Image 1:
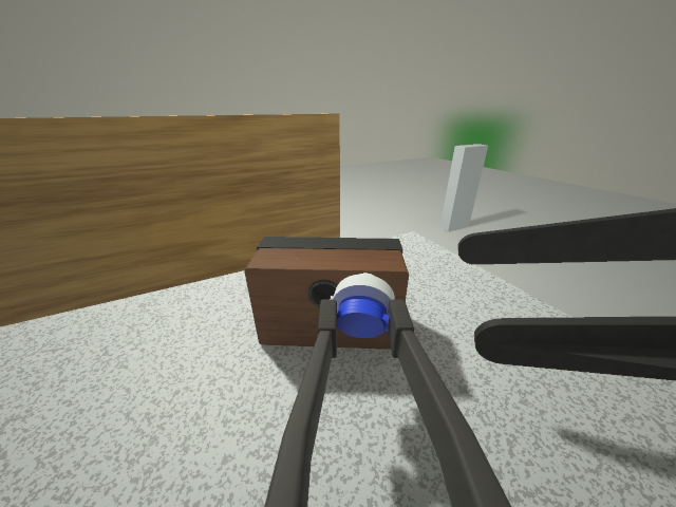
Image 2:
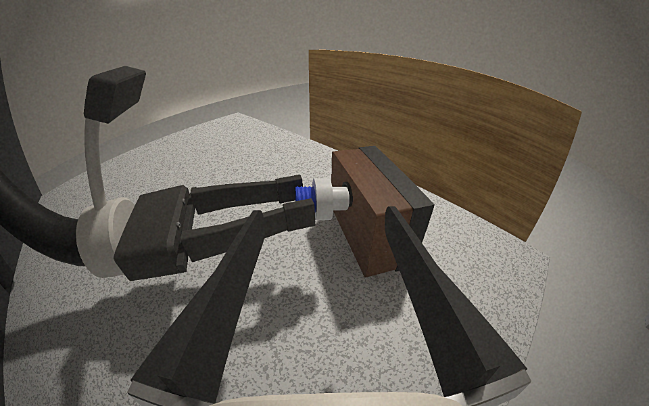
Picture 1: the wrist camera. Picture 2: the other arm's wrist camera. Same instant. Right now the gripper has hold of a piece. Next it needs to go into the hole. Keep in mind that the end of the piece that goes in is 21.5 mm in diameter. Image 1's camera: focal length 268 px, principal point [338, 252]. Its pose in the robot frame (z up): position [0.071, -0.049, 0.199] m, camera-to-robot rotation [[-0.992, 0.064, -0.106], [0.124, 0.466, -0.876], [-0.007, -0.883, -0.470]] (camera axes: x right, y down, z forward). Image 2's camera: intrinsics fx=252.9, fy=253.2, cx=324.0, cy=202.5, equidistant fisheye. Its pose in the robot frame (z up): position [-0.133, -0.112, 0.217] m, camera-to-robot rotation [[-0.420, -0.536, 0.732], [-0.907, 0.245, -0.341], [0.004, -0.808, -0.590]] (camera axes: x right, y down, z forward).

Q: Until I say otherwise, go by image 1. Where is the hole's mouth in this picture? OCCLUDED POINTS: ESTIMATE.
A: [324, 295]
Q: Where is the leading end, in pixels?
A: [366, 285]
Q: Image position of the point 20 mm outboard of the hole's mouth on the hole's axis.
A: [321, 311]
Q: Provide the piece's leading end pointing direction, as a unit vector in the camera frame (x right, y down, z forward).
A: [0.17, -0.41, 0.90]
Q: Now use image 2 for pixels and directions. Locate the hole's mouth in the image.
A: [345, 194]
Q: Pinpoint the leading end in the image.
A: [346, 198]
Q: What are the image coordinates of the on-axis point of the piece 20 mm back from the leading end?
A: [325, 198]
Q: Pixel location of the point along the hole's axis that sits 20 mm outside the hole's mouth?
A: [327, 197]
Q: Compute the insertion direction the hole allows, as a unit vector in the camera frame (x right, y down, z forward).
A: [0.97, -0.15, 0.21]
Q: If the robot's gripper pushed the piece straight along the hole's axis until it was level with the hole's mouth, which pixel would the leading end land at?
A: [358, 196]
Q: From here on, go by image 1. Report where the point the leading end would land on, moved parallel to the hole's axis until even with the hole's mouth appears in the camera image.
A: [365, 276]
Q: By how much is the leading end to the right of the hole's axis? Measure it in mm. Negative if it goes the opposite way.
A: 32.2
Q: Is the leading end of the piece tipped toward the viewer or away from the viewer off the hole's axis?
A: Away
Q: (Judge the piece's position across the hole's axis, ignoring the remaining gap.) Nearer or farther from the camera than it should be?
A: nearer
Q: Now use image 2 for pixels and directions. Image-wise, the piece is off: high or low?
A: Low
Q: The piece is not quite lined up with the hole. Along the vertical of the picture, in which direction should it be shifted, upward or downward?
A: Upward
